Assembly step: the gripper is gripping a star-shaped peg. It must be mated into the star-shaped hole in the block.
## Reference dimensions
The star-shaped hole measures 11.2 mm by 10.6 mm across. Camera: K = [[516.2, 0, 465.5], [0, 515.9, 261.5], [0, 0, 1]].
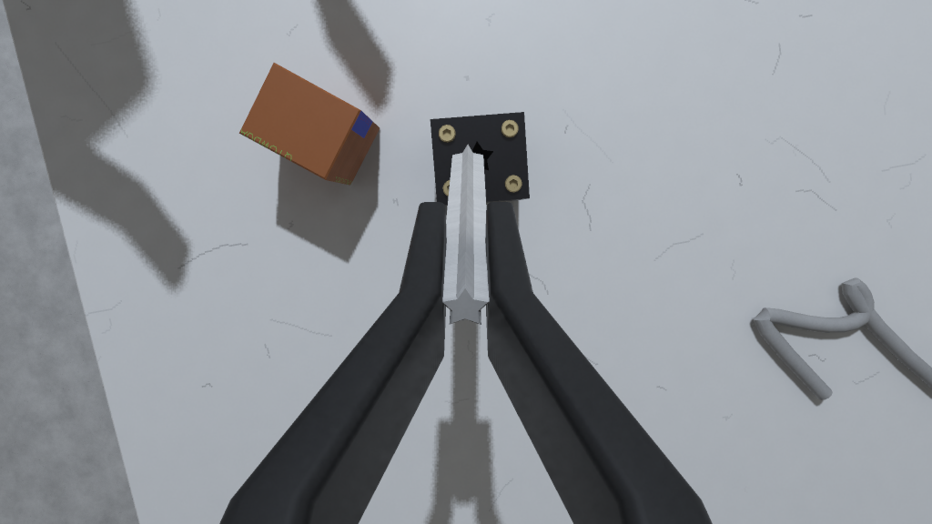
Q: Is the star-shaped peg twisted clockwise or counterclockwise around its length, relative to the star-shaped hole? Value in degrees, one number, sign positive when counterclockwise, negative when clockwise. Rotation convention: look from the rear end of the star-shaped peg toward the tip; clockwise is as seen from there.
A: -4

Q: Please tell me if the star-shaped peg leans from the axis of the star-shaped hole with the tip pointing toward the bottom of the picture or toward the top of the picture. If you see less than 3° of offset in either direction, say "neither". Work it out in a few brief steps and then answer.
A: Tip at [467, 159]
50 mm back along its center line: [466, 224]
If it were straight, that would be at [468, 139]
The difference has a component of 83.6 px toward the bottom of the picture
At about 3.99 px/mm, that's 83.6 / 3.99 = 21.0 mm
Its rear end leans asin(21.0 / 50) = 25° that way, so its tip points toward the top of the picture
So: up

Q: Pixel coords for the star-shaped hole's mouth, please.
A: [478, 157]

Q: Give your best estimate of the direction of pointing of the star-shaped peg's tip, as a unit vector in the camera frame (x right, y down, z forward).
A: [0.01, -0.51, 0.86]

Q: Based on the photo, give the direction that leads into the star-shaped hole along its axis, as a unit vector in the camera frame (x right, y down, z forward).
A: [0.00, -0.10, 0.99]

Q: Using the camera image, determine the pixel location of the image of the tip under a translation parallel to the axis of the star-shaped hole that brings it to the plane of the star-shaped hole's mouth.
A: [467, 160]
